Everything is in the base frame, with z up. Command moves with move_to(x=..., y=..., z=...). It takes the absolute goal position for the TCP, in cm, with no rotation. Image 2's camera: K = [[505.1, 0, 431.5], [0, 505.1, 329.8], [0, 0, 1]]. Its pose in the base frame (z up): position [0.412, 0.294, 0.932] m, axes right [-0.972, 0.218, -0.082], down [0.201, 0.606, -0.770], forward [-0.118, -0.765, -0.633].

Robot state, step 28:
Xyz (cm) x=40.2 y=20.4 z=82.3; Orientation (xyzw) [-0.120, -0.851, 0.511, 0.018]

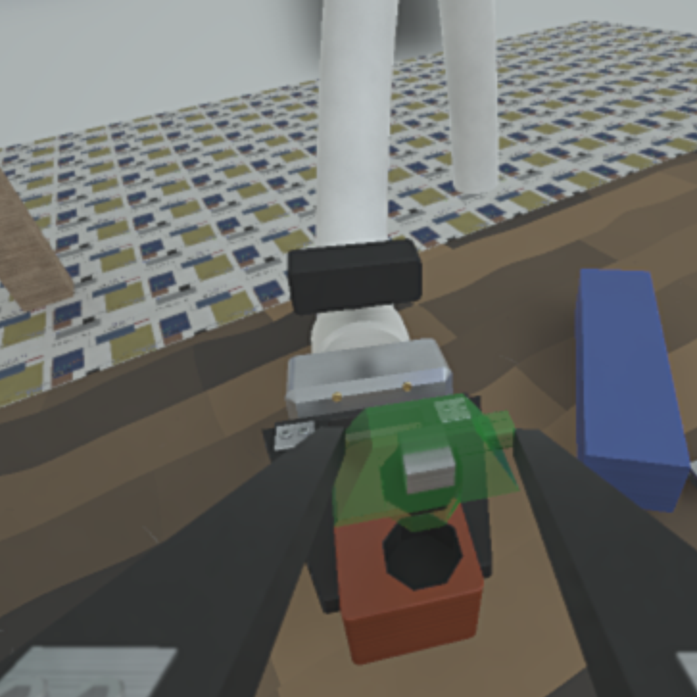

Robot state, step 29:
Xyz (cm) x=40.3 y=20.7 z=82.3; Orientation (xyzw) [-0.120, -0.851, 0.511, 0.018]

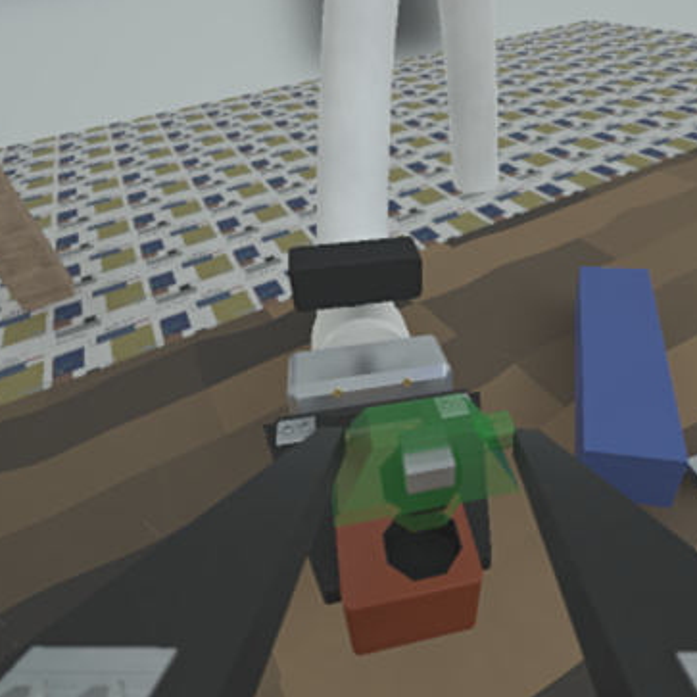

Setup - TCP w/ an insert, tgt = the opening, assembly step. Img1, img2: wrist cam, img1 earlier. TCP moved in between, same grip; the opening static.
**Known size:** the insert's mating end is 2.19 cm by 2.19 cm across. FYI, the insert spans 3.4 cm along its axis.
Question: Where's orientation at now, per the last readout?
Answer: [-0.120, -0.851, 0.511, 0.018]
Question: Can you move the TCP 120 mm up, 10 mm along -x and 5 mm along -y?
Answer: move_to(x=39.3, y=20.2, z=94.3)
